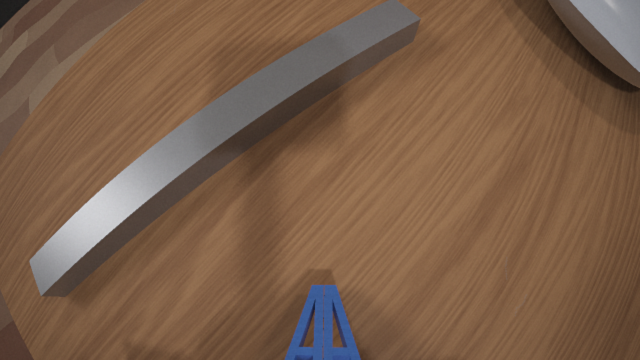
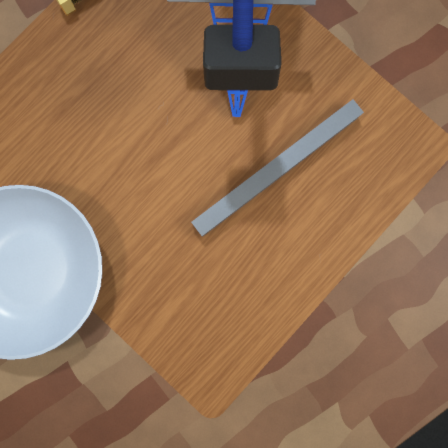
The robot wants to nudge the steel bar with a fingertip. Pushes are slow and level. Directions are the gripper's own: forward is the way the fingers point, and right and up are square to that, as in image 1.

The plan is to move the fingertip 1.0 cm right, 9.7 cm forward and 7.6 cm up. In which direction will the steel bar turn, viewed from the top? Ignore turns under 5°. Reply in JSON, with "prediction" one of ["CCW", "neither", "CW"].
{"prediction": "CCW"}
